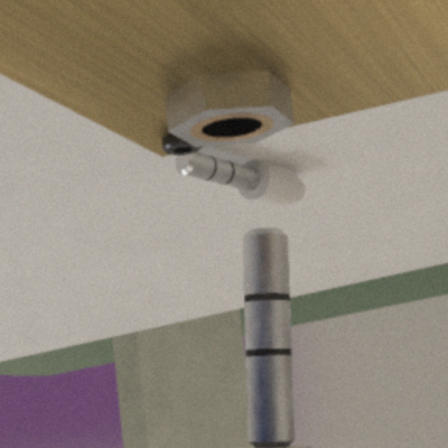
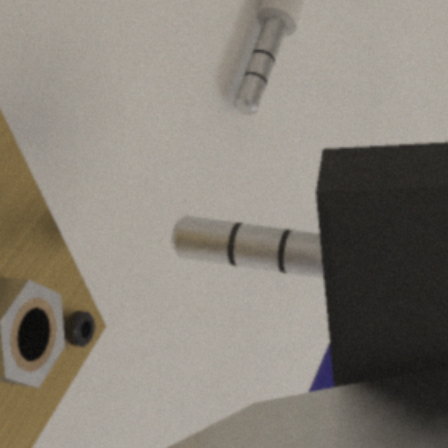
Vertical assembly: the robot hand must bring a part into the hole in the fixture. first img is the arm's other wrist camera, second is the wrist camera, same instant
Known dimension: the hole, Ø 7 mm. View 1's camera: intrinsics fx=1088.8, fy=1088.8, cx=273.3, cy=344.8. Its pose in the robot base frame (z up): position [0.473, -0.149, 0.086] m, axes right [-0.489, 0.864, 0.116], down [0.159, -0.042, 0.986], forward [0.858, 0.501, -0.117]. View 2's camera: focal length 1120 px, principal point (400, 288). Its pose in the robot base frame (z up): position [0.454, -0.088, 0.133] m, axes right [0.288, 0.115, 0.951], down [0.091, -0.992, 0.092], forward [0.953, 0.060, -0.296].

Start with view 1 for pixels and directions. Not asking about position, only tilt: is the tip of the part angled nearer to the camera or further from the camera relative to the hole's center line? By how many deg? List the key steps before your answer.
If it were straight, the part would be seen about 77° from end-on
It's seen about 81° from end-on
Its rear end leans 81 - 77 = 4° further from the camera, so its tip points nearer to the camera
Answer: nearer, 4°
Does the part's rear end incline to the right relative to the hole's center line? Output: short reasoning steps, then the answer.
Tip at (264, 230)
20 mm back along its center line: (269, 374)
If it were straight, that would be at (281, 373)
The difference has a component of 12.4 px to the left
At about 7.31 px/mm, that's 12.4 / 7.31 = 1.7 mm
Its rear end leans asin(1.7 / 20) = 5° that way, so its tip points to the right
Answer: no
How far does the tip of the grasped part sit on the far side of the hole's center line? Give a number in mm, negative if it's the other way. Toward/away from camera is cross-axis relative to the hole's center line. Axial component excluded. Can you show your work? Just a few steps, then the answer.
View 1: tip at (264, 230), hole at (232, 127)
View 2: tip at (177, 235), hole at (34, 334)
Let g be the gap along the axis, d the offset away from view 1's camera, and s the offset to the right in view 1
s ≈ 2.6 mm
In view 1 it looks 14.4 mm out along the axis: 0.95 g + 0.31 d = 14.4
In view 2 it looks -16.9 mm across the axis (down is positive): -0.52 d - 0.85 s = -16.9
Solving: g = 5.9 mm, d = 28.2 mm
Answer: 28.2
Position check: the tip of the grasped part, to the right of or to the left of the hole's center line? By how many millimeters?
right, 2.6 mm
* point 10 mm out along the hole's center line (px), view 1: (241, 213)
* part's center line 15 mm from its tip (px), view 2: (274, 249)
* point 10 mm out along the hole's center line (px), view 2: (102, 343)
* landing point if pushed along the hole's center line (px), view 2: (142, 232)
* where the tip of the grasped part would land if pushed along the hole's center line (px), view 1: (260, 189)
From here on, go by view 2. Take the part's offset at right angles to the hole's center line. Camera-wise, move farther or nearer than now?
Nearer
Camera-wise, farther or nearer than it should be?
Farther
